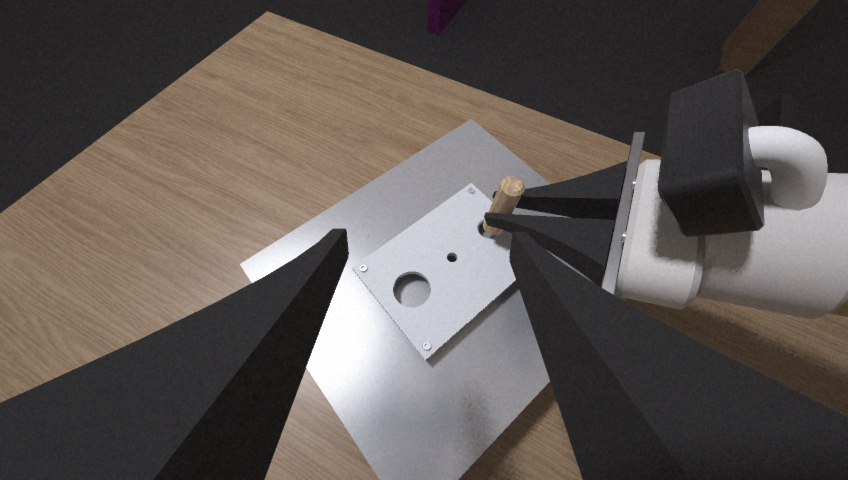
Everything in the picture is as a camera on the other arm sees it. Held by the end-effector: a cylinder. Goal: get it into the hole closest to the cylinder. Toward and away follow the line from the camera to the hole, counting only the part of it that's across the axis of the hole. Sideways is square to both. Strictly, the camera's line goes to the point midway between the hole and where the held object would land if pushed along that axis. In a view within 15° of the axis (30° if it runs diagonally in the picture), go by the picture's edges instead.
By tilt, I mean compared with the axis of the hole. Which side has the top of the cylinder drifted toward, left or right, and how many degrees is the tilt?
Right, 2°
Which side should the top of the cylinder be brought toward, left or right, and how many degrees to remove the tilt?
Left, 2°
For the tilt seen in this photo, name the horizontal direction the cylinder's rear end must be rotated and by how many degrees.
Left, 2°
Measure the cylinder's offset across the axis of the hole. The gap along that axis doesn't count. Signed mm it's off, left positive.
-2.3 mm
